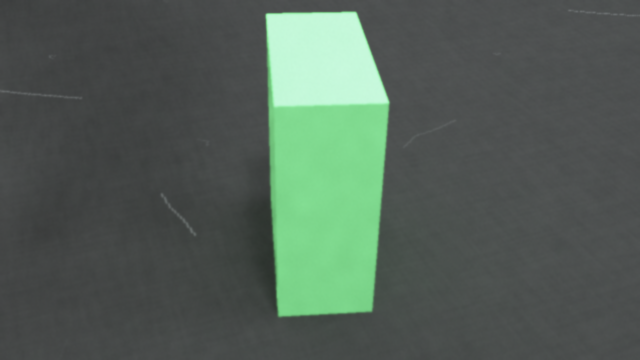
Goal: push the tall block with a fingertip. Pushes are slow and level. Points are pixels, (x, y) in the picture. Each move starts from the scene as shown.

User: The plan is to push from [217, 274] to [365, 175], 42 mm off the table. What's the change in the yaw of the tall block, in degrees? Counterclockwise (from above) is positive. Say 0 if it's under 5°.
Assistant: 28

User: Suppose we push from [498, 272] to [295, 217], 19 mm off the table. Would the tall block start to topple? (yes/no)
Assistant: no

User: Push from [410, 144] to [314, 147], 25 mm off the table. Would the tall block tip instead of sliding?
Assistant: No
